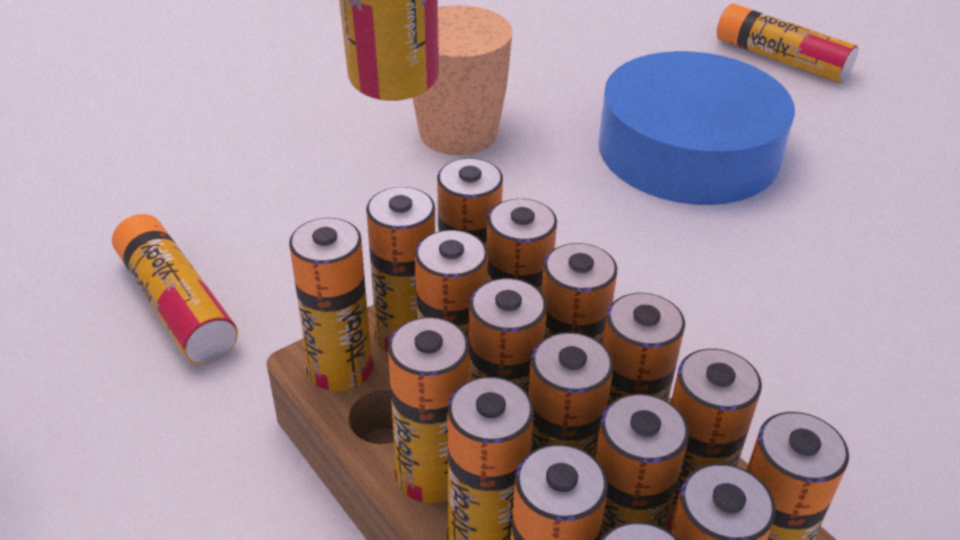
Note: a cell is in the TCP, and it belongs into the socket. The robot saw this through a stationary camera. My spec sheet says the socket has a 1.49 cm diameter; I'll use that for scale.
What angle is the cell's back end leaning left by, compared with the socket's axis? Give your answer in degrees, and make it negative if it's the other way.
+1.1

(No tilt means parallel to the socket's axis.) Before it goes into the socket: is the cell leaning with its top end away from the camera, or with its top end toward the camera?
toward

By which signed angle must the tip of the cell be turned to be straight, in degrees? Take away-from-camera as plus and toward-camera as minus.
-10.3°

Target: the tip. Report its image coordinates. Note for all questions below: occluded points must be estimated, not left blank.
(393, 71)

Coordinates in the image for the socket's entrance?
(383, 416)

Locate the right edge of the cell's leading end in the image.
(439, 69)

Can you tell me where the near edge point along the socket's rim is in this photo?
(384, 444)

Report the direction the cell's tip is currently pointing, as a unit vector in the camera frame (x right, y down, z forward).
[-0.02, 0.62, 0.79]

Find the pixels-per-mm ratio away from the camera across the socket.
3.6

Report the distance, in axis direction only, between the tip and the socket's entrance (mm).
83 mm

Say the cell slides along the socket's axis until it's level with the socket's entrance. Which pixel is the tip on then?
(409, 414)

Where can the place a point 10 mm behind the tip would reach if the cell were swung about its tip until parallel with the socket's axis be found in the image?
(390, 12)

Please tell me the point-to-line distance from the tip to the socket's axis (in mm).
6 mm
